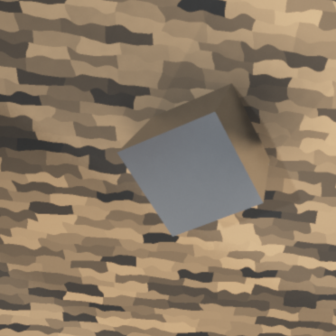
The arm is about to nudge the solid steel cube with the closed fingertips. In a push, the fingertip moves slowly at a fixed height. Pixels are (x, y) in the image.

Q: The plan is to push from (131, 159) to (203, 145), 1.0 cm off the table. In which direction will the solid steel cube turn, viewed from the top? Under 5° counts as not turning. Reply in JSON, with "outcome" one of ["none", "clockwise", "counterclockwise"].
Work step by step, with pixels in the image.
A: In the image, it goes mostly right.
The center of mass is at (203, 156). Projected to the push's height, it's at (209, 143).
The push's line passes through the center of mass.
Pushing right, through the center of mass, slides it with almost no turn.
Answer: {"outcome": "none"}
